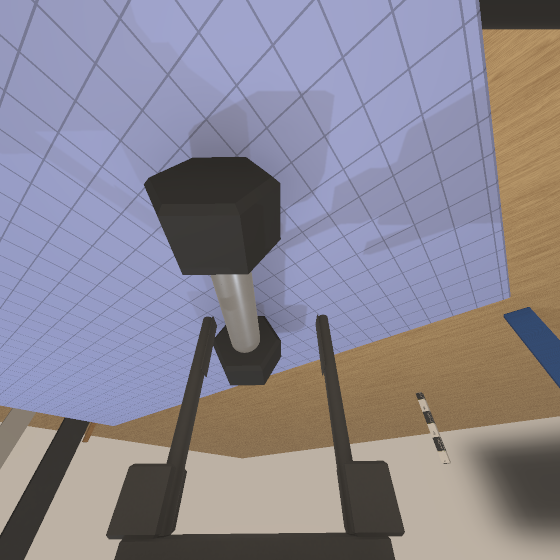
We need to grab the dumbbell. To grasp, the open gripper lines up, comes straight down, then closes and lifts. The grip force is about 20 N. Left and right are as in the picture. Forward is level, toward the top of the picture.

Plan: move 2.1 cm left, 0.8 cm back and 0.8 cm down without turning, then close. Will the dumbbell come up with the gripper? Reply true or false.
false

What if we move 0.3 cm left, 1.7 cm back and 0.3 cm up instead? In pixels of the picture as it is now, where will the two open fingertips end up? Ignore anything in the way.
(214, 339) and (308, 337)

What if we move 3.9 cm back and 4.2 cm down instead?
(233, 305) and (305, 303)
